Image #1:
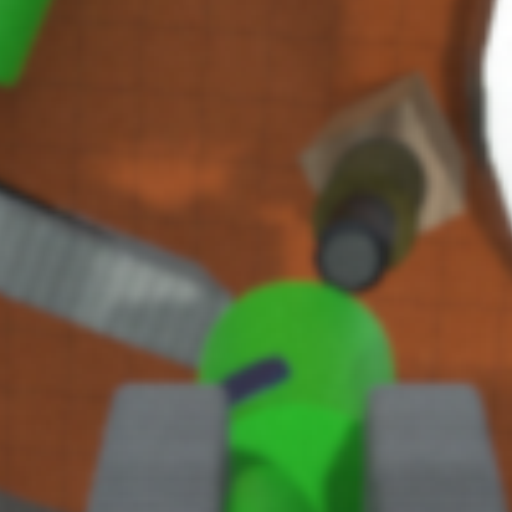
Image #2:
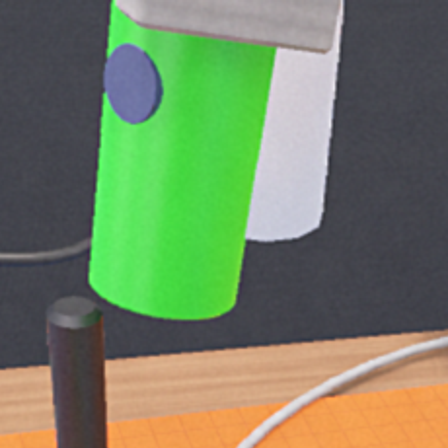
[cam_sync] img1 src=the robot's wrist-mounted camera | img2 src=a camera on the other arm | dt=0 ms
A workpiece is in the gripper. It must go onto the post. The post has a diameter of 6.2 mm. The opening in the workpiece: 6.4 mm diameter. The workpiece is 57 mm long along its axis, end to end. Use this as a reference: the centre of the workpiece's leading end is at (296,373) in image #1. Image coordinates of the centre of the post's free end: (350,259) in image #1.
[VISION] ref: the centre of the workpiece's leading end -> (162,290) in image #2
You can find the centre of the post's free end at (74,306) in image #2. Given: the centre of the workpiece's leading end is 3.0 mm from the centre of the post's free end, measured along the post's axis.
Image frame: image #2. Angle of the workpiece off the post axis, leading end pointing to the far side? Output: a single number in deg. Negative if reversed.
-6.8
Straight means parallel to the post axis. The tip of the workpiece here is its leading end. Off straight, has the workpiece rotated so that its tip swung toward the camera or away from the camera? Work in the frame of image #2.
Toward the camera
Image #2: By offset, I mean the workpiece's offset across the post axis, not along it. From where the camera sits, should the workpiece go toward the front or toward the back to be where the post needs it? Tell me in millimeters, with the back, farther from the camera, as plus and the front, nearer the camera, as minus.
+1.7 mm
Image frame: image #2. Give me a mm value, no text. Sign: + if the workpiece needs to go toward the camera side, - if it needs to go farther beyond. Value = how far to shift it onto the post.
-1.7
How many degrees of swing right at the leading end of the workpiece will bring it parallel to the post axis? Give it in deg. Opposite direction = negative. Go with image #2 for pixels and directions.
+7.2
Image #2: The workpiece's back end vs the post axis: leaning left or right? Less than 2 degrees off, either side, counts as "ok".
right
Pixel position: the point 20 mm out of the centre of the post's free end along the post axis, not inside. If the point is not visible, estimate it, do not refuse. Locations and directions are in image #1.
(334,299)
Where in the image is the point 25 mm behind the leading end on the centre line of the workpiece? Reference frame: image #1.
(296,497)
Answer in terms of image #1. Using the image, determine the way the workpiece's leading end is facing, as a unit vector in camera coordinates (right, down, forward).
[0.00, -0.41, 0.91]
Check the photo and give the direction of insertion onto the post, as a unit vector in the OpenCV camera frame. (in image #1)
[0.08, -0.27, 0.96]
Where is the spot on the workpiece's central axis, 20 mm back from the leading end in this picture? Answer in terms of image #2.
(187,97)
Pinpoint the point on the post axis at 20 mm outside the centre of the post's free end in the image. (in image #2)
(62,122)
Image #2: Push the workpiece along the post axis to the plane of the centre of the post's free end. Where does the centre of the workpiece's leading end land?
(162,315)
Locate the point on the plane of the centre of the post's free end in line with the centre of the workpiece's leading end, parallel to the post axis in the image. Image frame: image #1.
(299,365)
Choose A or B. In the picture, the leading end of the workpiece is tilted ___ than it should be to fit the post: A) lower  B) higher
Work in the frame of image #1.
B
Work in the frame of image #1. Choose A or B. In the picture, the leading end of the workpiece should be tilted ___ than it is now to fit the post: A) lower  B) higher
A
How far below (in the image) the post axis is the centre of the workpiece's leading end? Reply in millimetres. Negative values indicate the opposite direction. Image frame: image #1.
+8.9
